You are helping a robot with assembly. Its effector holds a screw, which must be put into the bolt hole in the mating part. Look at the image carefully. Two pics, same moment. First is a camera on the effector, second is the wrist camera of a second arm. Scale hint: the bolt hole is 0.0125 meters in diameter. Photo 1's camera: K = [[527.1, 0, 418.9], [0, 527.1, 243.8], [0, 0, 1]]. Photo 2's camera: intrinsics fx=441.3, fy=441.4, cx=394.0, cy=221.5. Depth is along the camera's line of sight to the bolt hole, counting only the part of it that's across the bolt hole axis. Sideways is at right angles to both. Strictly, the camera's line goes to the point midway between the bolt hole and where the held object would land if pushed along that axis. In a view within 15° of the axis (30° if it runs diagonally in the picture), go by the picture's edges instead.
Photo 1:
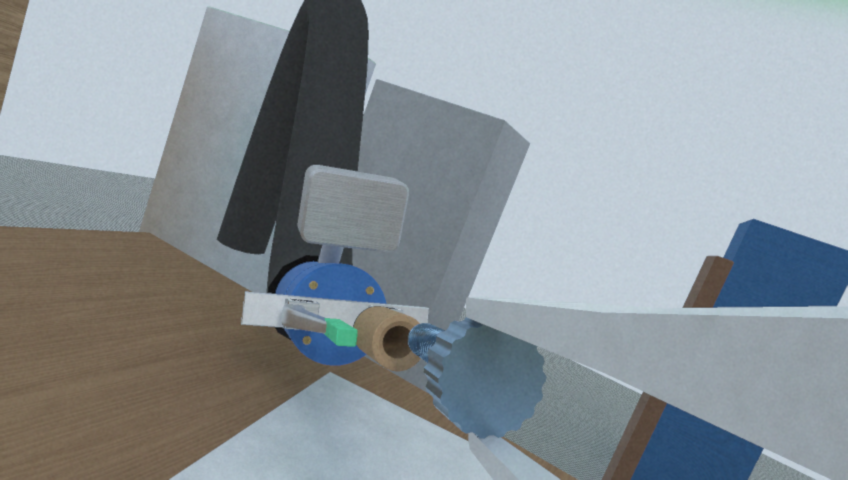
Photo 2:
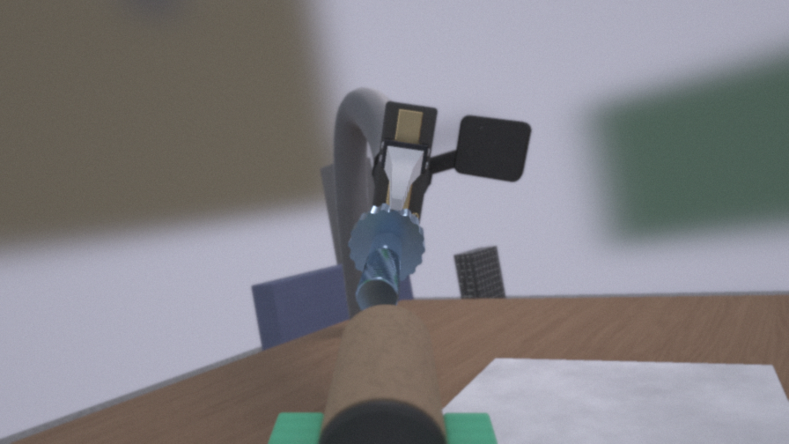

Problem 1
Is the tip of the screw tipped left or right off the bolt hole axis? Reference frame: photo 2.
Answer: left
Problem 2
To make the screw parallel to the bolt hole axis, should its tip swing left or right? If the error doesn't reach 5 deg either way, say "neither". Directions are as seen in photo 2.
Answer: neither
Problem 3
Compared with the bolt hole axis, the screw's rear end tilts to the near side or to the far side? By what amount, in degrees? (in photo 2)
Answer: far side, 1.1 deg
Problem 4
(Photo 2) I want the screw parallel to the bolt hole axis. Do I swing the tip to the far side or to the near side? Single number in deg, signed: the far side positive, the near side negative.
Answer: 1.1
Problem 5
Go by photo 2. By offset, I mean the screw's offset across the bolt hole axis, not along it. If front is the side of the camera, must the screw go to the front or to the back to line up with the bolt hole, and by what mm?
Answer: To the back, 4 mm.
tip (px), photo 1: (423, 339)
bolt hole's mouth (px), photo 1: (400, 342)
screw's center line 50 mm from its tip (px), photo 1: (481, 372)
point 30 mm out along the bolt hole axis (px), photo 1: (427, 357)
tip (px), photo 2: (376, 298)
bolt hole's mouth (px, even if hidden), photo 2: (386, 345)
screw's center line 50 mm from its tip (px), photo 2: (387, 244)
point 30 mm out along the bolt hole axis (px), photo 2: (388, 292)
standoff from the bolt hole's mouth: 17 mm
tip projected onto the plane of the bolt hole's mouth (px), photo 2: (374, 329)
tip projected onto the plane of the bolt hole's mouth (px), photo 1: (408, 332)
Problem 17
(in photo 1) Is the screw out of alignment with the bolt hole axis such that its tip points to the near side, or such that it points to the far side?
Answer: far side
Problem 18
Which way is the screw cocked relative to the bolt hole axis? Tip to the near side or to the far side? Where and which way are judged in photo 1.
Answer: far side
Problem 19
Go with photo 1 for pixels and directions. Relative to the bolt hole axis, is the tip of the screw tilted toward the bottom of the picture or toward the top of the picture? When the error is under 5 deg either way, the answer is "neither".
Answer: neither
